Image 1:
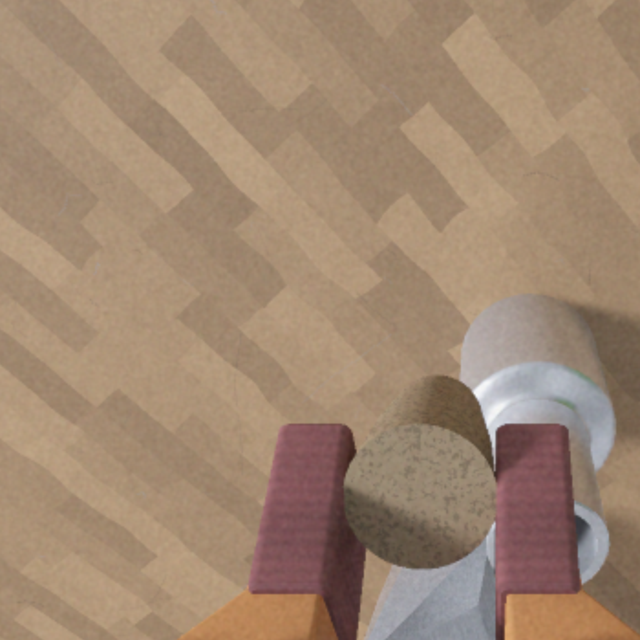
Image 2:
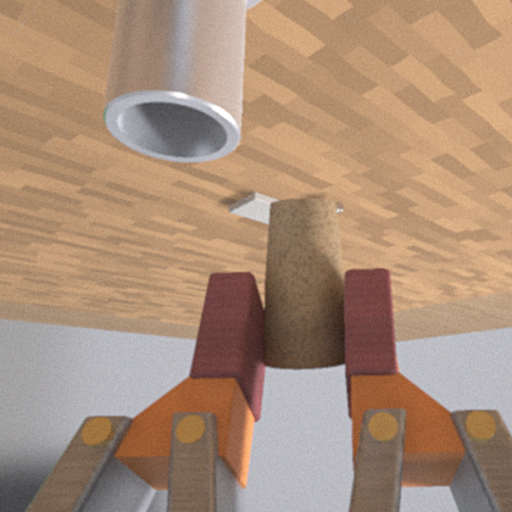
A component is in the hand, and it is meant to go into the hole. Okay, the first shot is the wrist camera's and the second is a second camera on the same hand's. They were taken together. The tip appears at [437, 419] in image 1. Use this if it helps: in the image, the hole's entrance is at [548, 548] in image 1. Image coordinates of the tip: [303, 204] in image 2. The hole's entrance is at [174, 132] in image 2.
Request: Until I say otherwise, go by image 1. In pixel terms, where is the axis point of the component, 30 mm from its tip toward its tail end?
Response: [423, 484]

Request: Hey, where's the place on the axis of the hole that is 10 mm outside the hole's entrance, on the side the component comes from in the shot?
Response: [551, 585]

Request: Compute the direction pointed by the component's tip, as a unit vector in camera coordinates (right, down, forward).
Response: [0.00, -0.27, 0.96]

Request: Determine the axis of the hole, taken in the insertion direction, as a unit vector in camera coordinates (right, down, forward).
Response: [0.00, -0.50, 0.87]

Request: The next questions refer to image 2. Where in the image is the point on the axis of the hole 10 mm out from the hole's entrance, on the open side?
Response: [169, 186]

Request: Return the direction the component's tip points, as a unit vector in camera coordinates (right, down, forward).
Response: [-0.02, -1.00, 0.04]

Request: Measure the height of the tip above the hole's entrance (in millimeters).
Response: 1.9 mm

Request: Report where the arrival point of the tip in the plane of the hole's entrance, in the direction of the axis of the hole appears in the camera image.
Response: [303, 196]

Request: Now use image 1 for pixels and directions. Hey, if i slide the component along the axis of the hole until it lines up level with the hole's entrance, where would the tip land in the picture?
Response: [438, 413]

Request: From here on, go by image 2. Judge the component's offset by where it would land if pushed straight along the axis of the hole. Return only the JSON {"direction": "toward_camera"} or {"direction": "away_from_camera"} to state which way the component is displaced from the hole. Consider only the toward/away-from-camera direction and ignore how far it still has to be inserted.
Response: {"direction": "away_from_camera"}

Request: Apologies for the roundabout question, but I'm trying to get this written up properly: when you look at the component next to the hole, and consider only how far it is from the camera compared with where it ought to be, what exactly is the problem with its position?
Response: It's too far from the camera

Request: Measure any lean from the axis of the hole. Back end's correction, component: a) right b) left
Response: b

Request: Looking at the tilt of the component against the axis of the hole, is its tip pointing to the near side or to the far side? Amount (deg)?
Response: near side, 14°

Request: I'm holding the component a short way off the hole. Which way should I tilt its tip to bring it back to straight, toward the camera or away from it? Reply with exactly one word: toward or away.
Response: away

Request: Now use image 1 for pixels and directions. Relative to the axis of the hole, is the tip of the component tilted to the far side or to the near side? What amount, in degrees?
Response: far side, 14°

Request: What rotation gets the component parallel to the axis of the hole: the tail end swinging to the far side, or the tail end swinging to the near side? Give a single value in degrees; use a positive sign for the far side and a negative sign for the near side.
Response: 14
